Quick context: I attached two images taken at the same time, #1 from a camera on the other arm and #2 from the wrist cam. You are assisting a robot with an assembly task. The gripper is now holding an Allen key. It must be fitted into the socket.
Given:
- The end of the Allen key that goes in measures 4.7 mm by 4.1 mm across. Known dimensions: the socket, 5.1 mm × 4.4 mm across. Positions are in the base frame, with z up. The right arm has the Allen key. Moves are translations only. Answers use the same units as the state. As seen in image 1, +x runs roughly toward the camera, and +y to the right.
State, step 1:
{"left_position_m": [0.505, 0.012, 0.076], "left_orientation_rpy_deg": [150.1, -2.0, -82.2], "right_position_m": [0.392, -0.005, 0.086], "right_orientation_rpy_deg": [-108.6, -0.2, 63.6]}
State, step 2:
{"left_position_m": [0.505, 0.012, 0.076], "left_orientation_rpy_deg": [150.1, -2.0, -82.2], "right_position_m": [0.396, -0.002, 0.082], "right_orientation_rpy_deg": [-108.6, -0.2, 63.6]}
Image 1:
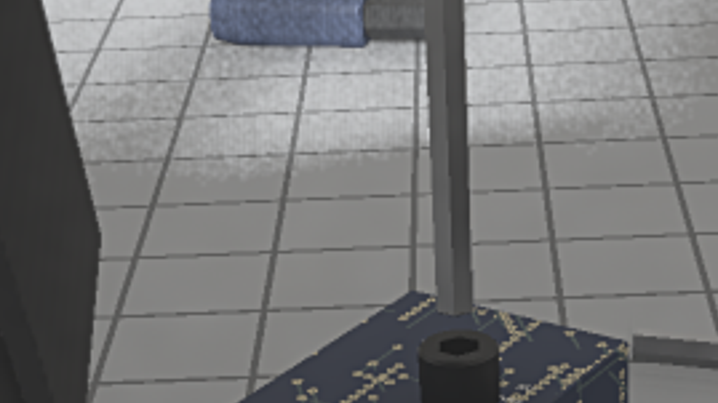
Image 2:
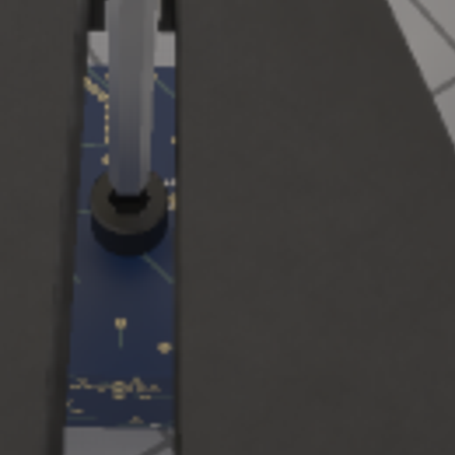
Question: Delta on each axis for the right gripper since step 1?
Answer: [0.004, 0.003, -0.004]
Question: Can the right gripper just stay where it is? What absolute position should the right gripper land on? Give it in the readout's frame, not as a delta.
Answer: [0.396, -0.002, 0.082]
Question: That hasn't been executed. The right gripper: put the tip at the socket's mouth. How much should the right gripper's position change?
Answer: [0.000, 0.000, -0.005]
